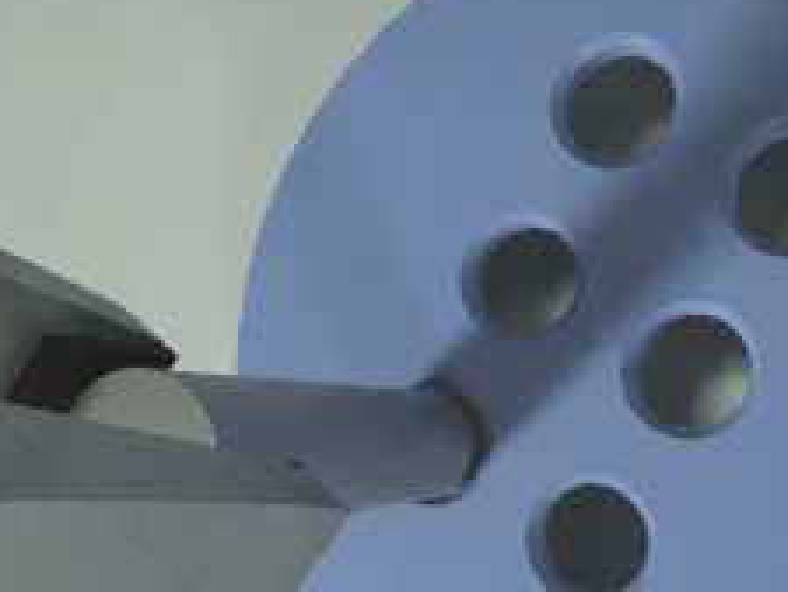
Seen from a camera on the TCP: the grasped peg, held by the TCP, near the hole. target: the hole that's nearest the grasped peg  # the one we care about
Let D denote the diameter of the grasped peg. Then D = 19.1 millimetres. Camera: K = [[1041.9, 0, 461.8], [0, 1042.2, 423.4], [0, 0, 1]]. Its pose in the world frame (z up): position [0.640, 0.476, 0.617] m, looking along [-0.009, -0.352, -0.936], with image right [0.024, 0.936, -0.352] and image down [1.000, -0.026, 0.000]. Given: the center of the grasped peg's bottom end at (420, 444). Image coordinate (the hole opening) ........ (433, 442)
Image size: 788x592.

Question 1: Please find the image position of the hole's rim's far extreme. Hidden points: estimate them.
(383, 444)

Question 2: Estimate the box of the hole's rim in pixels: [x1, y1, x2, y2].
[384, 388, 483, 496]

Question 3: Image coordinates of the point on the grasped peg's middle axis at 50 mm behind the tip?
(286, 453)

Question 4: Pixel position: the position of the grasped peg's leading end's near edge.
(471, 442)

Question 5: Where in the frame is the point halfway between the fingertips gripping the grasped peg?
(203, 461)

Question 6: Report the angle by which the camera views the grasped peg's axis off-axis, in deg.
20°

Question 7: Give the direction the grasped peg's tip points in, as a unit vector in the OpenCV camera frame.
[0.31, 0.00, 0.95]

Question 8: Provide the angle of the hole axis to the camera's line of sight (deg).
22°

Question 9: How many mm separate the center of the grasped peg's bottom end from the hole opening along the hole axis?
3 mm

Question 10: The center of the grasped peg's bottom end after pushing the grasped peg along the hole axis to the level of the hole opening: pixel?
(427, 444)

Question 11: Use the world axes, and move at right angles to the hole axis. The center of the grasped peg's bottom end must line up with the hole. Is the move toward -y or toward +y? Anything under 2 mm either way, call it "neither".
neither

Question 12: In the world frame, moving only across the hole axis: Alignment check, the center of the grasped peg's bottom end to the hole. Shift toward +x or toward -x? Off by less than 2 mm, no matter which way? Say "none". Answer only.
none

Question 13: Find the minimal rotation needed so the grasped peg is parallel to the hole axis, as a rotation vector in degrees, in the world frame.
[3, 0, 0]

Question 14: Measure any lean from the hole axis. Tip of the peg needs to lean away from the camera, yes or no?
No

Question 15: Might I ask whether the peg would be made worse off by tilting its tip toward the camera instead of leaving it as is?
No

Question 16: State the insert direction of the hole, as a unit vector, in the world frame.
[0.00, 0.00, -1.00]
